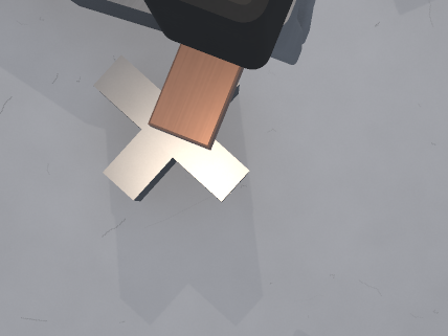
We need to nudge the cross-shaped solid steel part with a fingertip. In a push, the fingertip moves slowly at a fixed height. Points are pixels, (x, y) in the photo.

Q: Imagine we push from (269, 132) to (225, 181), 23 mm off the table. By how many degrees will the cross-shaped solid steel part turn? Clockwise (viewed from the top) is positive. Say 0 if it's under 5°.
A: 26
